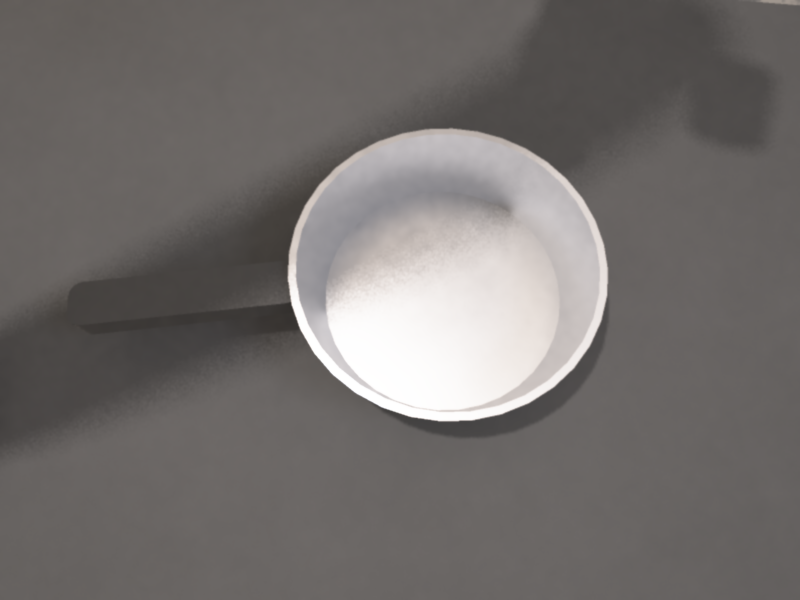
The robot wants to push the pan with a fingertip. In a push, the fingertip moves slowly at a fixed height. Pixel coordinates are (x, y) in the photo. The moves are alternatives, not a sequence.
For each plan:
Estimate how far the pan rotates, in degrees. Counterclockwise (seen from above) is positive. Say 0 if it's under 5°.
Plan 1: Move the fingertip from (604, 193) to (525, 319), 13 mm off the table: -31
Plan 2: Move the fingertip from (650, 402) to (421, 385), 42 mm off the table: -30
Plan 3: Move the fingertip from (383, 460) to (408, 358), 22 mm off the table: 0
